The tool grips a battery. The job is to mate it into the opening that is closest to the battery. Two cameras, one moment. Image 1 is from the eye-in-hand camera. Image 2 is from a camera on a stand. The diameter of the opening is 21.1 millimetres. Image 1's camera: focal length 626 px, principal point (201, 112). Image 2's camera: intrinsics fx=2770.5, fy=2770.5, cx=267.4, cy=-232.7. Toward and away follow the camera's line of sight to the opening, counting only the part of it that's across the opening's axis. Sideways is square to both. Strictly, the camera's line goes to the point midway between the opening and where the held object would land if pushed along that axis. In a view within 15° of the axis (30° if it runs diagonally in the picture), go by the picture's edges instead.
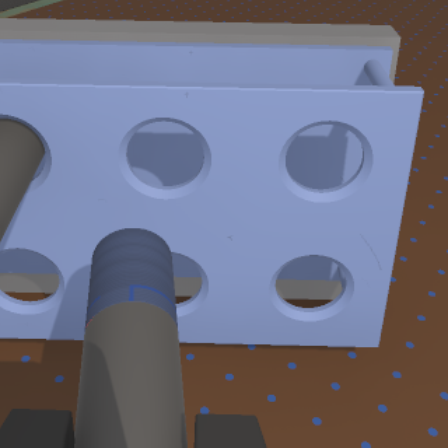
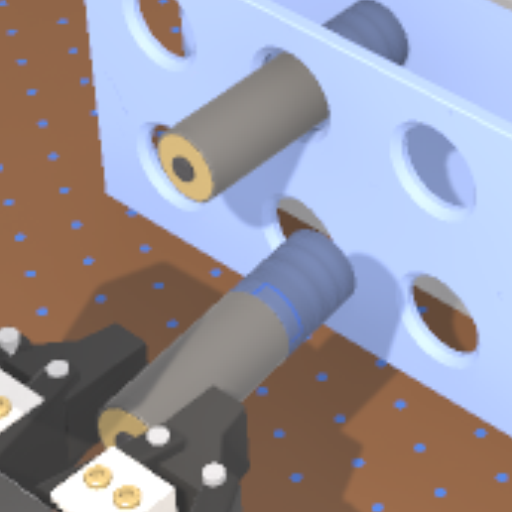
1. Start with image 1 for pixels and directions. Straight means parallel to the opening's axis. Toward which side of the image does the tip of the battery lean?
Left
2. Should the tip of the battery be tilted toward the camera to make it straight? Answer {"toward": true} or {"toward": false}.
{"toward": true}
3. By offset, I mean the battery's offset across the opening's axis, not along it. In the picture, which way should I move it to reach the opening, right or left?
right
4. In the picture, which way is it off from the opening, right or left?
left
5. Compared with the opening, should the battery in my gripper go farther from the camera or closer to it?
It should go closer to the camera.
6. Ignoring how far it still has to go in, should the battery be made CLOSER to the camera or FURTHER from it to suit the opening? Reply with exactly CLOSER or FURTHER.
CLOSER
